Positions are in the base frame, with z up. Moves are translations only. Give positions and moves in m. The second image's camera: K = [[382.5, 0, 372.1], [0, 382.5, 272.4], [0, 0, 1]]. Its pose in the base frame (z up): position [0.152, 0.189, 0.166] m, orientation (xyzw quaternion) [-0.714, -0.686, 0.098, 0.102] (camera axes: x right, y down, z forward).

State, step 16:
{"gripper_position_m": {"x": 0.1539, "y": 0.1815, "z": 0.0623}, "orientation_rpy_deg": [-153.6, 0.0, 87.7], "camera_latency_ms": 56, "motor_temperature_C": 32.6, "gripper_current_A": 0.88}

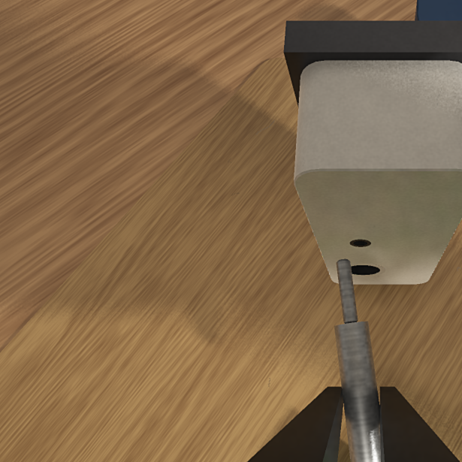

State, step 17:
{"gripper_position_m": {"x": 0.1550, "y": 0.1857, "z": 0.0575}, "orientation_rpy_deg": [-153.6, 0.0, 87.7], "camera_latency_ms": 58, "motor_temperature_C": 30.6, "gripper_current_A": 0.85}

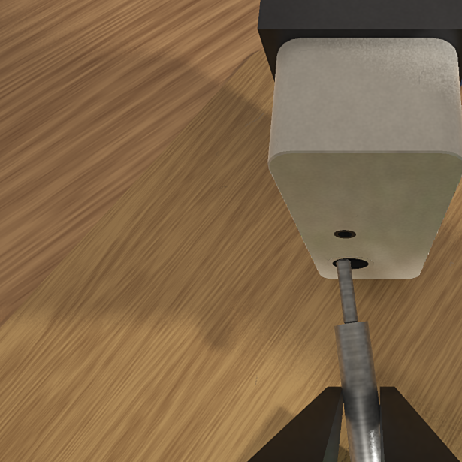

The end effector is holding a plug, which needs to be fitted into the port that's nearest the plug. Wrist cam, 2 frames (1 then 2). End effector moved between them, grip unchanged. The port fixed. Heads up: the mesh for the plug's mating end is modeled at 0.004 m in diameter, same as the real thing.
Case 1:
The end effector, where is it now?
{"x": 0.1550, "y": 0.1857, "z": 0.0575}
